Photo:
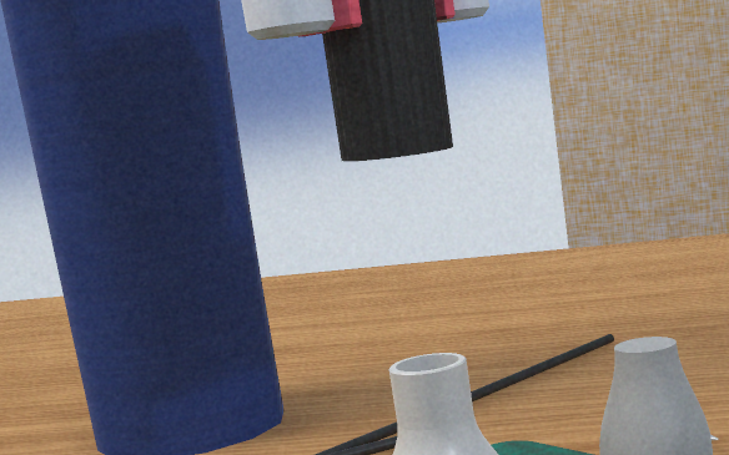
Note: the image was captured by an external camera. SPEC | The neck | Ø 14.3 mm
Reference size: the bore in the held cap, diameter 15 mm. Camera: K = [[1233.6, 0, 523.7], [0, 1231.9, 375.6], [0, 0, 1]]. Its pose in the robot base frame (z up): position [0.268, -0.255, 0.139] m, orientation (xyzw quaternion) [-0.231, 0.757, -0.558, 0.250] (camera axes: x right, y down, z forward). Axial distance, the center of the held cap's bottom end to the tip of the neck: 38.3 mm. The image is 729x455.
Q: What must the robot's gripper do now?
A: It's lined up and straight, so push it straight on.
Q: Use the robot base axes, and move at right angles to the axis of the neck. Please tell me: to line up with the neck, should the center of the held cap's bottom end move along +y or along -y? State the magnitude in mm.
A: 0.0 mm
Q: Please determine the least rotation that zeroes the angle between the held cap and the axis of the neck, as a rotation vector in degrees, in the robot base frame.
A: [-1, 0, 0]
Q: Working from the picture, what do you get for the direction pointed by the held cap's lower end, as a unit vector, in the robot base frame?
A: [0.00, 0.01, -1.00]
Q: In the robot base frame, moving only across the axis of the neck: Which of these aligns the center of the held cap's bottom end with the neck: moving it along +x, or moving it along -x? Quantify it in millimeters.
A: 0.2 mm +x
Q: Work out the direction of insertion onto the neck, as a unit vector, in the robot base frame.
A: [0.00, 0.00, -1.00]
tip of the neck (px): [427, 362]
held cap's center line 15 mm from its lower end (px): [385, 66]
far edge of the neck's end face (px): [426, 354]
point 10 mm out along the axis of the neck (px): [419, 309]
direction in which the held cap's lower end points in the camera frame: [0.12, 0.96, 0.25]
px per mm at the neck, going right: 5.5
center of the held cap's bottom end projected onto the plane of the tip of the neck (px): [428, 362]
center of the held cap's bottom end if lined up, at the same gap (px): [396, 153]
